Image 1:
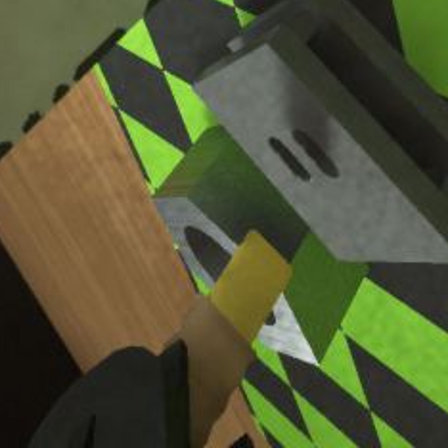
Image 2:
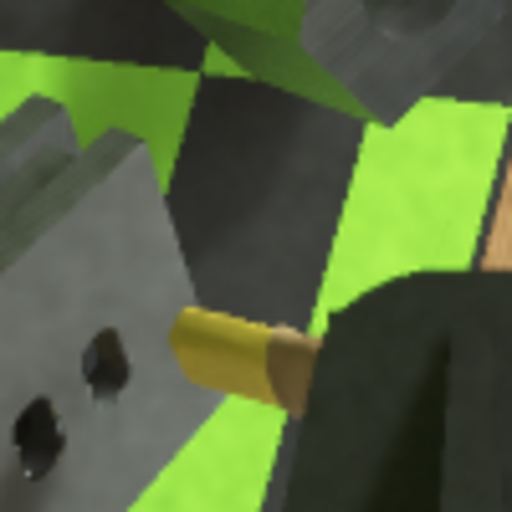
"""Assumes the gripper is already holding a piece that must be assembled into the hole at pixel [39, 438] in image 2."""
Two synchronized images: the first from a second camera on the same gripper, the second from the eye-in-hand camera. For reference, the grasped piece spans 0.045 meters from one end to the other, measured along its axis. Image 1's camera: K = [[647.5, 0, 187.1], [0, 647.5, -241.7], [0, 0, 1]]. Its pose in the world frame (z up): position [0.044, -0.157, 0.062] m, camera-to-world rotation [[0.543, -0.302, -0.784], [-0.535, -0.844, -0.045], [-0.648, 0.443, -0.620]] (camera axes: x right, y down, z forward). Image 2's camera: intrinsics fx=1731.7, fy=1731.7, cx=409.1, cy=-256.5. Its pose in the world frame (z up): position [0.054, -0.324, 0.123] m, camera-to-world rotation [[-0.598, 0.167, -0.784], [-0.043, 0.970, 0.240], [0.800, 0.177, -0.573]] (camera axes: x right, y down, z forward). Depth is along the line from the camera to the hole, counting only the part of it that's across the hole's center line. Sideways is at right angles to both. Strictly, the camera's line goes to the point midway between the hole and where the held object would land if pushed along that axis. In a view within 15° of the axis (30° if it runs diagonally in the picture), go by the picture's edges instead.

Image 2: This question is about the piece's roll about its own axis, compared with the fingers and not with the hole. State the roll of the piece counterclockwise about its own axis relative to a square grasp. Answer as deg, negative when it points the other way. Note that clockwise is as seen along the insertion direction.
21

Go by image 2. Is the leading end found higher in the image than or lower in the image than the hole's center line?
Higher

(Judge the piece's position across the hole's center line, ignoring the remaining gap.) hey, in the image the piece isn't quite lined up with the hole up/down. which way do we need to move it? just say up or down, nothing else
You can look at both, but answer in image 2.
down

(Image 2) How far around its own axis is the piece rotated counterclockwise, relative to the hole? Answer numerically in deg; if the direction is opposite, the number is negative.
7

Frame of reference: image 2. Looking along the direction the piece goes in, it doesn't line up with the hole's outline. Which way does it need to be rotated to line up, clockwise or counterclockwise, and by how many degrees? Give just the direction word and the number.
clockwise 7

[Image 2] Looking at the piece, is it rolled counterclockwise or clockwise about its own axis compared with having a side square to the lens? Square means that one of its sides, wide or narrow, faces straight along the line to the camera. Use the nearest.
Clockwise

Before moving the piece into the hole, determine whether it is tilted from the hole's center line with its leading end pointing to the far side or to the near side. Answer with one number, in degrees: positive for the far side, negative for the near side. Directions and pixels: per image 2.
-1

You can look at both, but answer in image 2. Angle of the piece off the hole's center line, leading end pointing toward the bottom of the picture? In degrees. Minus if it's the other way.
9

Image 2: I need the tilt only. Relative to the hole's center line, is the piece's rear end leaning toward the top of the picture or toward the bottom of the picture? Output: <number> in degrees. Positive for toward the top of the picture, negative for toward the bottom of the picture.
9
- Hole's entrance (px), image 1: (315, 153)
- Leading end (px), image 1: (272, 249)
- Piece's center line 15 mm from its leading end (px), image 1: (210, 350)
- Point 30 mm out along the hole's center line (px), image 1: (186, 354)
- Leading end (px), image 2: (190, 344)
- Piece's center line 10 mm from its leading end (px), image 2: (281, 369)
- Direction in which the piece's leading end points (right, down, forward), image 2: [-0.87, -0.05, 0.49]
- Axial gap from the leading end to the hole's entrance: 10.2 mm
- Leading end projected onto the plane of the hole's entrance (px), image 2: (111, 304)
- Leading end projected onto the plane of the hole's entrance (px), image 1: (307, 192)
